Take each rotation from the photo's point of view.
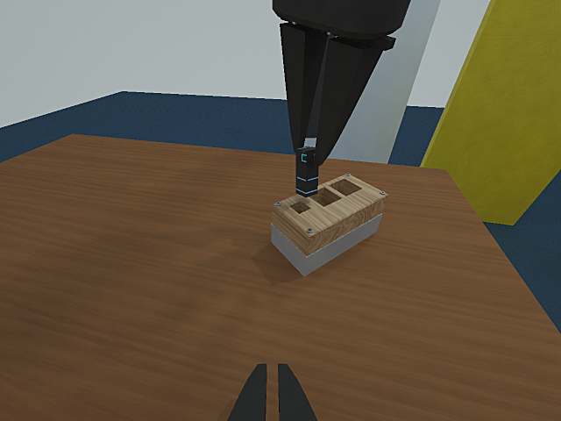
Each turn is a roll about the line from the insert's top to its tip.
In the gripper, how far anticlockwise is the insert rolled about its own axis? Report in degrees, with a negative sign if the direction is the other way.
-10

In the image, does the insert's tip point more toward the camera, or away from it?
away
